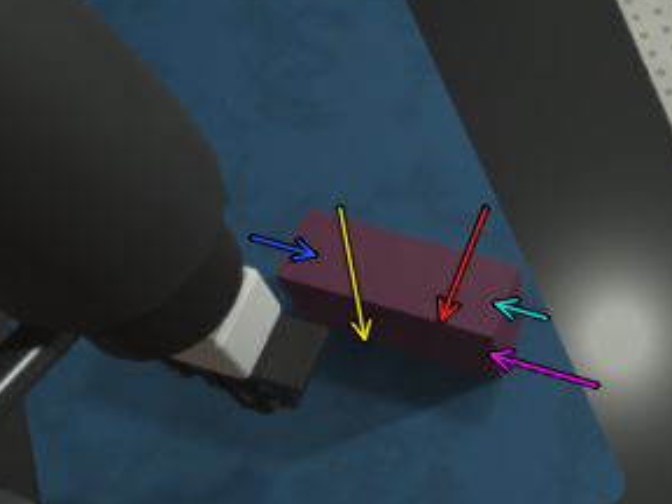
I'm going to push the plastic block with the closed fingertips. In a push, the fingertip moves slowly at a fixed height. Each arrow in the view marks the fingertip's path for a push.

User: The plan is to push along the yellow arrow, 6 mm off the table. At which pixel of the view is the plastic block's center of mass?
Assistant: (406, 294)

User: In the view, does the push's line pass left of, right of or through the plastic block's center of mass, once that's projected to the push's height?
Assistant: Left of it

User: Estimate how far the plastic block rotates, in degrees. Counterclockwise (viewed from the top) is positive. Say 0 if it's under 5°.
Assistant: 38
